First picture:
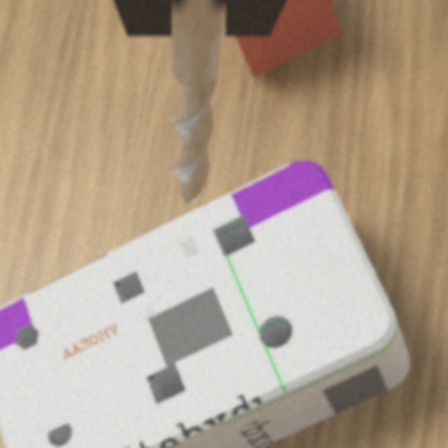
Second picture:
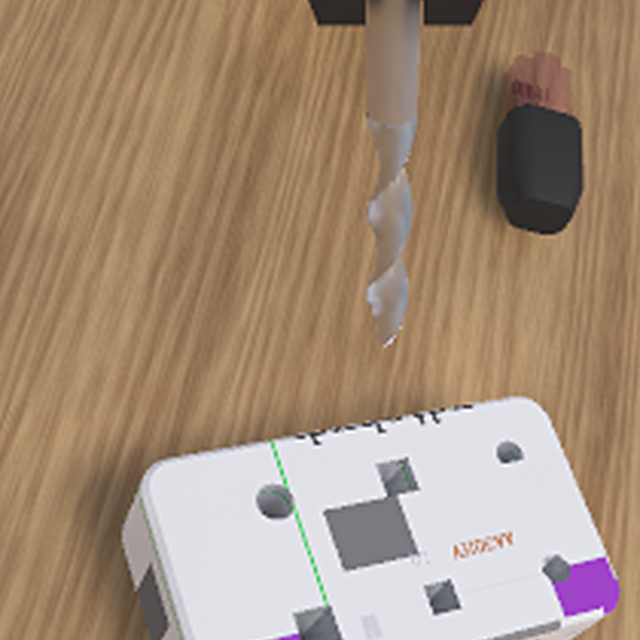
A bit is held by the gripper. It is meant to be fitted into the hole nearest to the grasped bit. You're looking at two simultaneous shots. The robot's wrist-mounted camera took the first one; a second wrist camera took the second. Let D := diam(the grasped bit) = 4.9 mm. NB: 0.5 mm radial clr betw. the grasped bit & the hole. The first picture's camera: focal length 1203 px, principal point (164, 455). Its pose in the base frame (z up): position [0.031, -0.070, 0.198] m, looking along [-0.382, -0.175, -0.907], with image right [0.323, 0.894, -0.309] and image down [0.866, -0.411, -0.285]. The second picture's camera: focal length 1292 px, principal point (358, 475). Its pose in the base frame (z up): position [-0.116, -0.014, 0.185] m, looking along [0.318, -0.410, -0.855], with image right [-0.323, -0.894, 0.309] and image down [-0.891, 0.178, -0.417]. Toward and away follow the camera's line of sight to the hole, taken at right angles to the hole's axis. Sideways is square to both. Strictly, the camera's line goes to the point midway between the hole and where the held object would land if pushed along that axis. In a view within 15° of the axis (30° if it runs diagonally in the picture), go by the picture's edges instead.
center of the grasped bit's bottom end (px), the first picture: (188, 185)
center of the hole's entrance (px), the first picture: (275, 331)
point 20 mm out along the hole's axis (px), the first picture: (245, 281)
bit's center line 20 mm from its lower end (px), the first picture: (192, 115)
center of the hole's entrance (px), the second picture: (275, 501)
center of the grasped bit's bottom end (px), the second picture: (385, 328)
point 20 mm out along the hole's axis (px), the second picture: (313, 441)
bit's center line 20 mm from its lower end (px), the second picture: (389, 198)
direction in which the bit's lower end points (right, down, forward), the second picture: [0.00, 0.56, 0.83]
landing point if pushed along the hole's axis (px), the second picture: (275, 502)
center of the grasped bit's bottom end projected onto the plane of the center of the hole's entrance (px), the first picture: (275, 331)
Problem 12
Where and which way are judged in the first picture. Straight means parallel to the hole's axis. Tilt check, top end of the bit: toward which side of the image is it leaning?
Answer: Right
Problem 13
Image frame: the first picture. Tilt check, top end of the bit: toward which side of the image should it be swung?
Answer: Left
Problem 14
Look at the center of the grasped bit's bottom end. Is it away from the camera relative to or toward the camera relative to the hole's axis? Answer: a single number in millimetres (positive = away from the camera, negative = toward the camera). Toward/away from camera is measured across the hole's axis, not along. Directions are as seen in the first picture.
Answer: 0.0
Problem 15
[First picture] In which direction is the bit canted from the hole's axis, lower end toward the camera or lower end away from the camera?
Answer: away
